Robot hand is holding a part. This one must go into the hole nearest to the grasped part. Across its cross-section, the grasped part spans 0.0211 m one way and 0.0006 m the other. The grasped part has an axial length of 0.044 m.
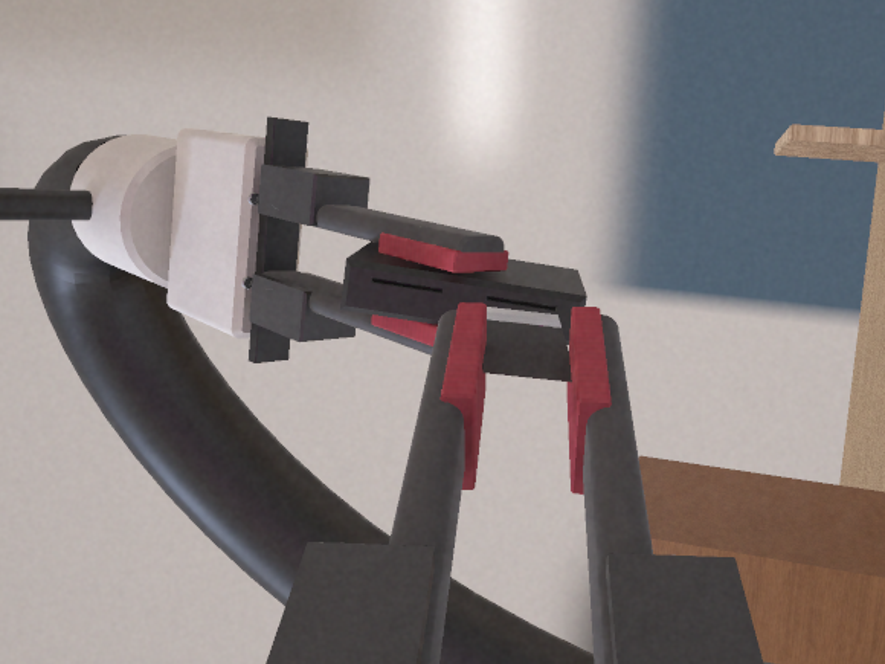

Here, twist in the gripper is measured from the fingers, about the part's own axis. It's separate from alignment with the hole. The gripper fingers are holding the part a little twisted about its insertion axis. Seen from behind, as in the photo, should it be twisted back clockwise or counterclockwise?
Counterclockwise

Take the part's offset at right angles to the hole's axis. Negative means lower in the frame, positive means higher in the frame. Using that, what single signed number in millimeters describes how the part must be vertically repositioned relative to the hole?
-4.7 mm

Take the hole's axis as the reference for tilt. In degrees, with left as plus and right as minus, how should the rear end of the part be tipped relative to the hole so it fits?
+4°

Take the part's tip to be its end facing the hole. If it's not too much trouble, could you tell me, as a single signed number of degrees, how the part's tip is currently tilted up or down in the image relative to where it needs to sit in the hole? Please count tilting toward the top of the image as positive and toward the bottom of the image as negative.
+7°

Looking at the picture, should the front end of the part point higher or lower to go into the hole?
lower

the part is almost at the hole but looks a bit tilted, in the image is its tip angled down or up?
its tip is angled up.
